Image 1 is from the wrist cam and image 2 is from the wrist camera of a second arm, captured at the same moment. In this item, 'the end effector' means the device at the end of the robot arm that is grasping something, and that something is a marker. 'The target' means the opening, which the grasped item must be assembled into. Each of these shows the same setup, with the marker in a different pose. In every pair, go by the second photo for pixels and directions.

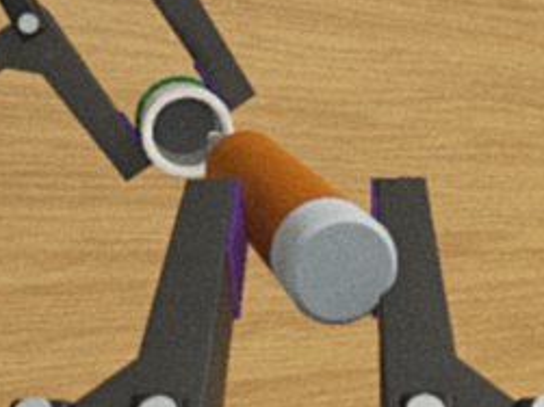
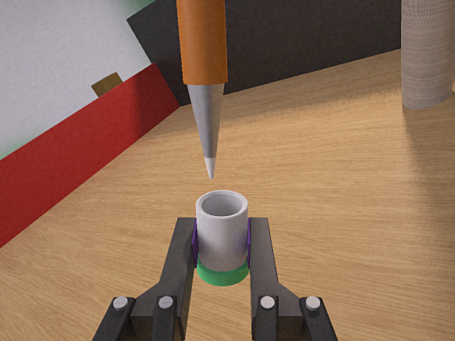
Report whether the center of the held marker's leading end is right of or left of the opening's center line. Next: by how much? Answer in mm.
left, 4.0 mm
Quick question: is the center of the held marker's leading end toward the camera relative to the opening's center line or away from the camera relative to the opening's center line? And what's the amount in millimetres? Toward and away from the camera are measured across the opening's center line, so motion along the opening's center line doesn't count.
away, 2.9 mm
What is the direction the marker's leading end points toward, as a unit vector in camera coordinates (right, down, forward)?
[0.02, 0.91, 0.41]

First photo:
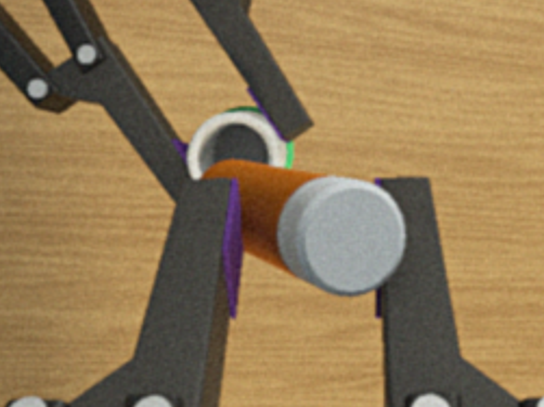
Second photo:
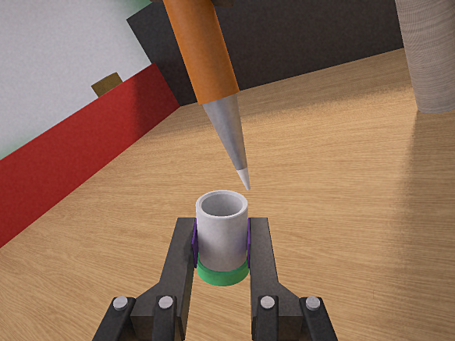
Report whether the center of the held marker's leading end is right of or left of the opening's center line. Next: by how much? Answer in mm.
right, 11.0 mm
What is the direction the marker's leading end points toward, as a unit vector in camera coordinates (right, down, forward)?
[0.30, 0.90, 0.31]

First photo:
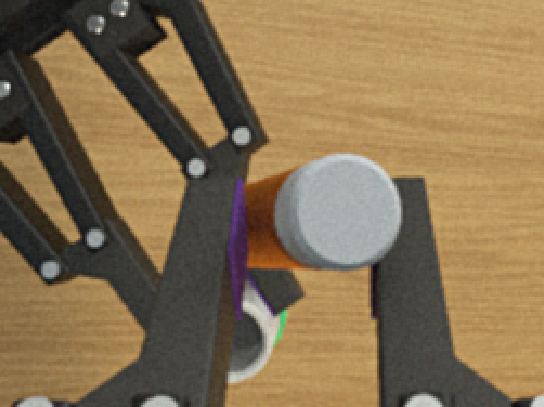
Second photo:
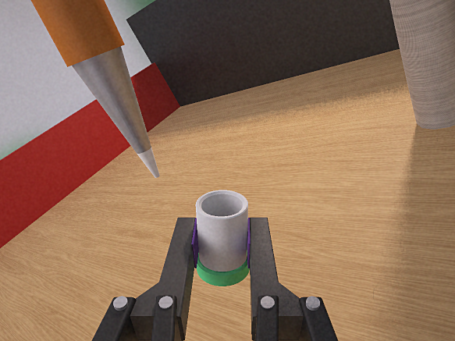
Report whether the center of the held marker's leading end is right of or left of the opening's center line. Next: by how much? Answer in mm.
left, 22.2 mm
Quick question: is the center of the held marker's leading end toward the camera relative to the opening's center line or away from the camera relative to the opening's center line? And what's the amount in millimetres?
toward, 23.1 mm
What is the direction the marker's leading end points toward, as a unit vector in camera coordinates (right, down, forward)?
[0.33, 0.83, 0.44]

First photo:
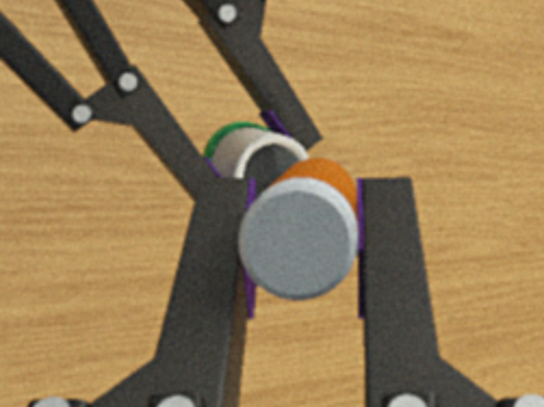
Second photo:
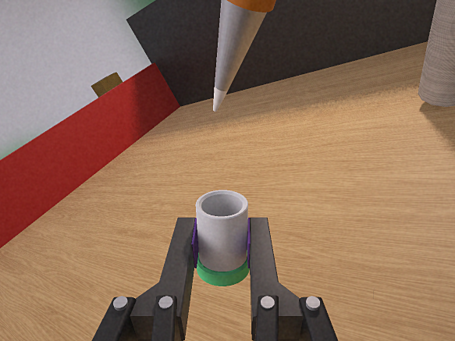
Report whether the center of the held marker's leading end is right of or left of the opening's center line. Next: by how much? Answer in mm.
left, 1.7 mm
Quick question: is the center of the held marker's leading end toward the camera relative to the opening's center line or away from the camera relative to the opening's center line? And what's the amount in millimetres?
toward, 2.3 mm
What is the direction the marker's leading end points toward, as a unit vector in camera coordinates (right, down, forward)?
[-0.28, 0.66, 0.70]

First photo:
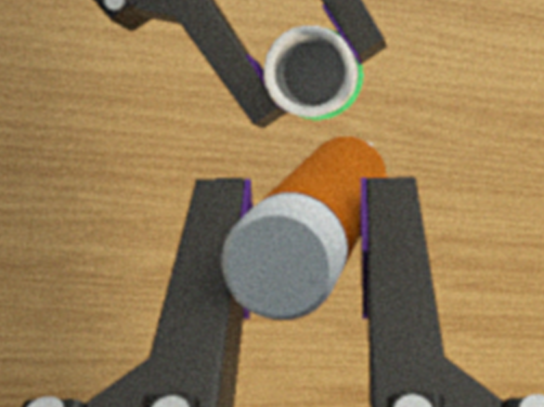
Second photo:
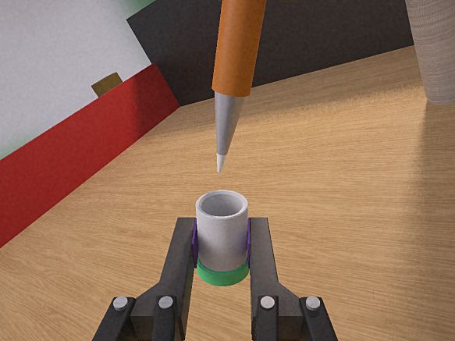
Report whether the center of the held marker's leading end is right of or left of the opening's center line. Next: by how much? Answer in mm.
left, 0.9 mm
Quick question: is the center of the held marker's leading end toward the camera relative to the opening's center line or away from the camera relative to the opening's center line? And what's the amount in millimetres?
away, 22.8 mm
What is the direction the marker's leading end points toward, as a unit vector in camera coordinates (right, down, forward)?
[-0.16, 0.86, 0.49]
